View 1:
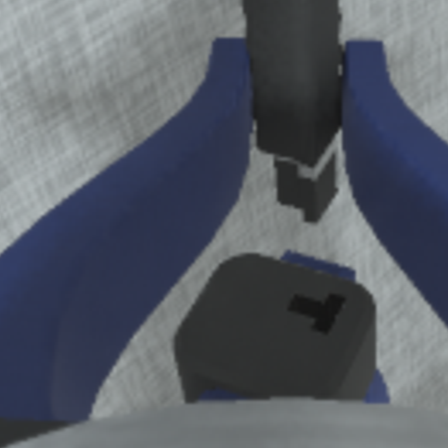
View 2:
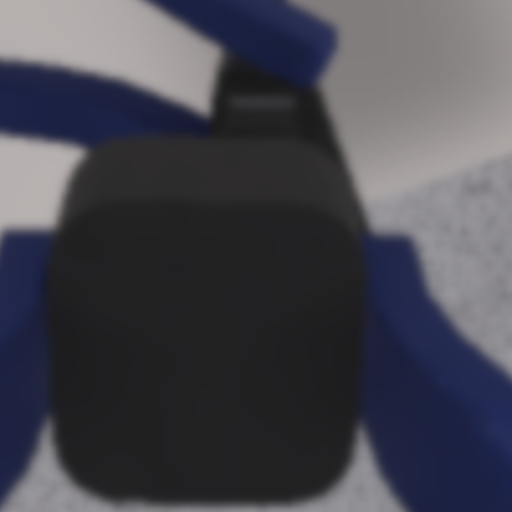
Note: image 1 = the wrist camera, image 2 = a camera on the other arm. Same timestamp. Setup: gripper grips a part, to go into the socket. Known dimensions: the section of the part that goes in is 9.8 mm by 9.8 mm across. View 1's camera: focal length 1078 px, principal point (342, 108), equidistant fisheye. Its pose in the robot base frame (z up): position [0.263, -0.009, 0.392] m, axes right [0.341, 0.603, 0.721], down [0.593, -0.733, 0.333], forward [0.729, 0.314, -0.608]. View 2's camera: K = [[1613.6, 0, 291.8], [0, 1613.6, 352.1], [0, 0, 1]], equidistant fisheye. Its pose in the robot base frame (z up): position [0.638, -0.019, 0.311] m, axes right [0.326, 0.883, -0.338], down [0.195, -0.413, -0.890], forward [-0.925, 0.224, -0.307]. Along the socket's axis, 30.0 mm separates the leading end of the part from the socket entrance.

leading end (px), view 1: (304, 203)
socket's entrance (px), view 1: (313, 307)
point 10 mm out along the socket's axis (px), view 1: (311, 277)
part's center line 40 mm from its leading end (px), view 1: (293, 28)
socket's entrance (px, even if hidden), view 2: (255, 229)
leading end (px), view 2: (258, 159)
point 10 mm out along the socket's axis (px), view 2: (253, 200)
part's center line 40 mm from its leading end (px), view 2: (265, 87)
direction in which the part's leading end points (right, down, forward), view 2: [-0.01, 0.41, -0.91]
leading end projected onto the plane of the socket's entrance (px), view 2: (264, 238)
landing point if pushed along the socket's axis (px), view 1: (310, 302)

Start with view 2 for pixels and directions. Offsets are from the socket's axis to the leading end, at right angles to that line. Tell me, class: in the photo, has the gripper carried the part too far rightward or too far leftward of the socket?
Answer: It has carried it too far rightward.

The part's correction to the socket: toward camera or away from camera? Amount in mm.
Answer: Toward camera, 1.3 mm.

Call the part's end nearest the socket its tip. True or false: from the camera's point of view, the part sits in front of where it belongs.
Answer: False

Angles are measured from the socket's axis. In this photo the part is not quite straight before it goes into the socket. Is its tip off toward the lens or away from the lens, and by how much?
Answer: Toward the lens, 2°

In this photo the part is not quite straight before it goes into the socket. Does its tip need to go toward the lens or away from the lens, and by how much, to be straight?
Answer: Away from the lens, 2°

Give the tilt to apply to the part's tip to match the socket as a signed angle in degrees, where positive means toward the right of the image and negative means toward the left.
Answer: +3°
